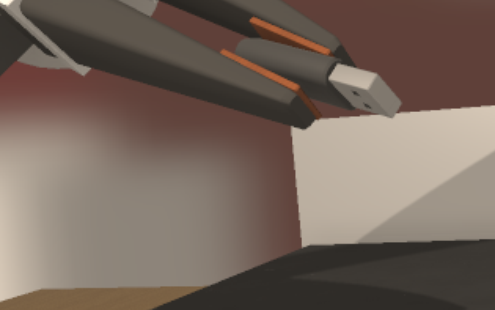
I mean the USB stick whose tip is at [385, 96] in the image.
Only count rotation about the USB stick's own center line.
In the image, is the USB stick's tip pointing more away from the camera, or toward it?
toward

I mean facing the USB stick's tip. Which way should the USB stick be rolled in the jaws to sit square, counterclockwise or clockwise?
clockwise
